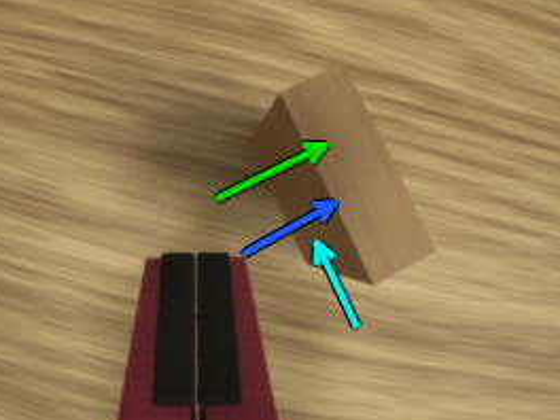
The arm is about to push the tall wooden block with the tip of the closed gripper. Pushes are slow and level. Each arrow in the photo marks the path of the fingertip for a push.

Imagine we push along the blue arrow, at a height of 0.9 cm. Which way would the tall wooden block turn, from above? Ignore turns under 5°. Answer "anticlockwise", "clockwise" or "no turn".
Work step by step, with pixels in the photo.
The push goes from [245, 252] to [333, 203].
In the photo, it goes mostly right.
The center of mass is at [321, 186]. Projected to the push's height, it's at [301, 193].
The push's line passes below the center of mass.
Pushing right, below the center of mass, turns it counterclockwise.
Answer: anticlockwise
